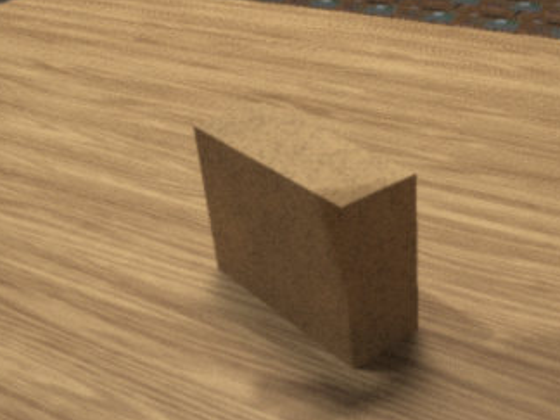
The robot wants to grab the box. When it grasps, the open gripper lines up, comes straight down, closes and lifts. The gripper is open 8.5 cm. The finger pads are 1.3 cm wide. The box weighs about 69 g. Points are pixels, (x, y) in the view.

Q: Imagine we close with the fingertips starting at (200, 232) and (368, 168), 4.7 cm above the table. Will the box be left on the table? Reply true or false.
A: false
